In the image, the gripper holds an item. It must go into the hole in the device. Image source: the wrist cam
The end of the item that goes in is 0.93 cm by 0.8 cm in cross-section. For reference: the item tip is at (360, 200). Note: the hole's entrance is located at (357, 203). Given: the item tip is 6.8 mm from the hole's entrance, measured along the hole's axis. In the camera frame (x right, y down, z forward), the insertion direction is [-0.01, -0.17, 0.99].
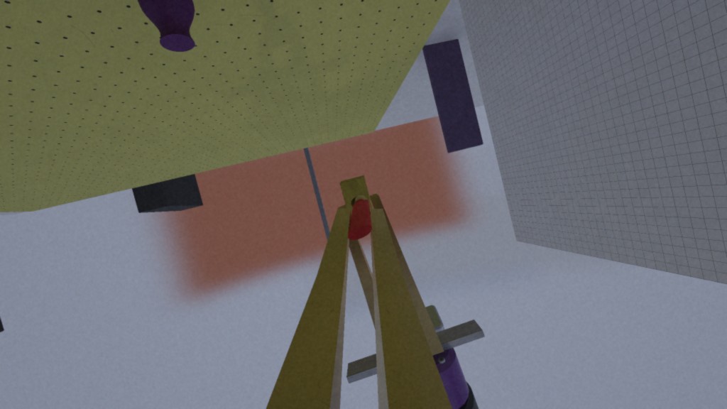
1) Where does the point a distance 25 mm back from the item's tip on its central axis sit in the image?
(360, 208)
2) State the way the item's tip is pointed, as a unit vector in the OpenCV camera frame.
[0.00, -0.19, 0.98]
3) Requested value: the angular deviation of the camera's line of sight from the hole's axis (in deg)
9
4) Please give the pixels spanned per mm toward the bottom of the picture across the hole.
1.4
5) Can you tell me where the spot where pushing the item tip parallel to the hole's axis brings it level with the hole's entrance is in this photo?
(360, 199)
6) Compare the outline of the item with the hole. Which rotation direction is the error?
Counterclockwise
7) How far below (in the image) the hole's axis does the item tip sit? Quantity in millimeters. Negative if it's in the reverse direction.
-3
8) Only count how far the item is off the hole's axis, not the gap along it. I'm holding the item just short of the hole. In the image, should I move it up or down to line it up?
down
